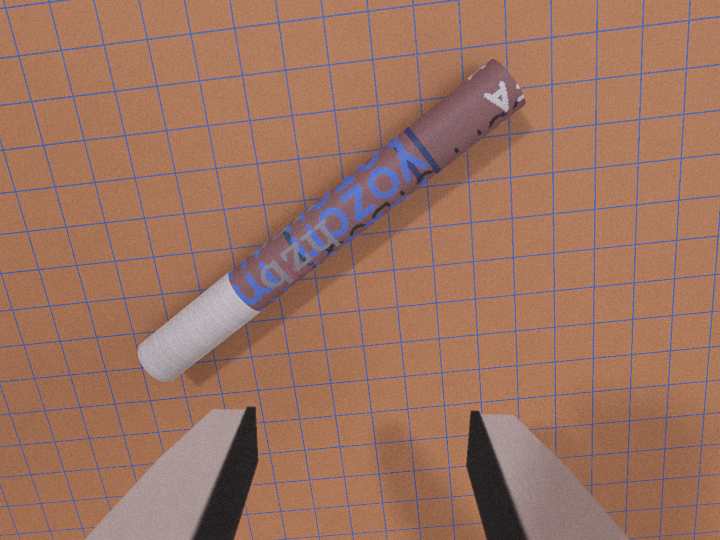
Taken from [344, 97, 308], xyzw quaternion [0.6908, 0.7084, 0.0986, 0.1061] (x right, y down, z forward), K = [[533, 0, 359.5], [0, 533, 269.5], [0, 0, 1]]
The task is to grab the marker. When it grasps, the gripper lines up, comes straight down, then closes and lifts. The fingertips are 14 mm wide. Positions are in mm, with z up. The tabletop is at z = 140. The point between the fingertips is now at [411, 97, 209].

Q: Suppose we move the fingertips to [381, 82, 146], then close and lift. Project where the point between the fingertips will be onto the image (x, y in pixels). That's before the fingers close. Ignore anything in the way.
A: [318, 233]

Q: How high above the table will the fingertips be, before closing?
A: 6 mm

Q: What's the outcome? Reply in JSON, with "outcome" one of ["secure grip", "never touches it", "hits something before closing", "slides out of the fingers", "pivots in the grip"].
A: {"outcome": "secure grip"}

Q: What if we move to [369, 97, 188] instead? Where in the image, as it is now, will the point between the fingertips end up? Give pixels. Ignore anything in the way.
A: [367, 222]

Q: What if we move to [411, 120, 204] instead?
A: [462, 425]
